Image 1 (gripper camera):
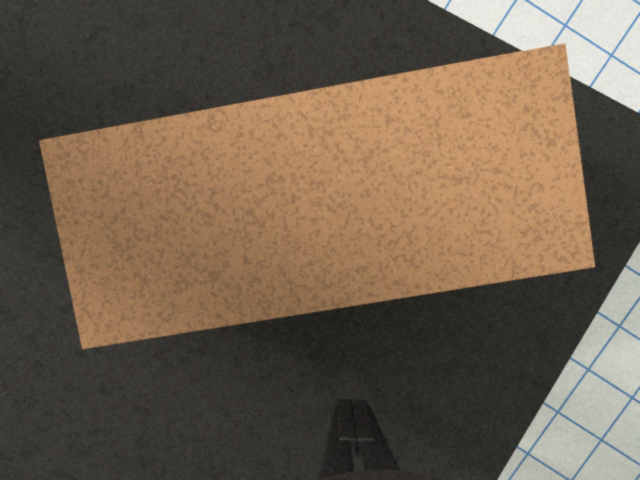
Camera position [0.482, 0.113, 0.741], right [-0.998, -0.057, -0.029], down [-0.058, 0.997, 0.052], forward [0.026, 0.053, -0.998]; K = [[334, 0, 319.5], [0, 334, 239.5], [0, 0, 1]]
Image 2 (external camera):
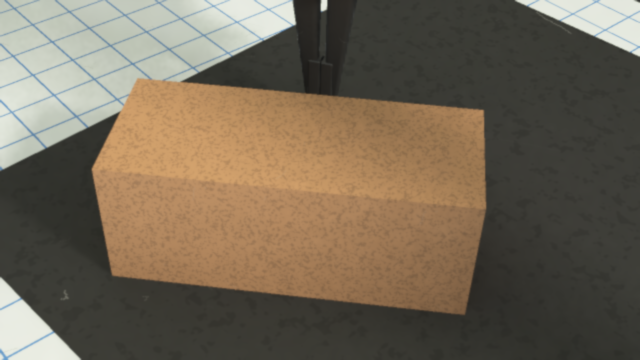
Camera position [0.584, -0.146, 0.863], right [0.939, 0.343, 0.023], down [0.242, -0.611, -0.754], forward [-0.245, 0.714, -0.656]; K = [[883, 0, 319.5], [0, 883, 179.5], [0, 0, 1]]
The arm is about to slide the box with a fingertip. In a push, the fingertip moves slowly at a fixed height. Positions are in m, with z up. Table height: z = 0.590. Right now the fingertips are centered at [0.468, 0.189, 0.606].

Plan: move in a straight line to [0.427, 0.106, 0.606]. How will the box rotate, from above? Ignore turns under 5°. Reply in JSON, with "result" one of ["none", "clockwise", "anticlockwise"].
{"result": "anticlockwise"}

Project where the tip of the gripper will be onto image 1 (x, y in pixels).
[469, 212]

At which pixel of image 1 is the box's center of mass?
[317, 207]
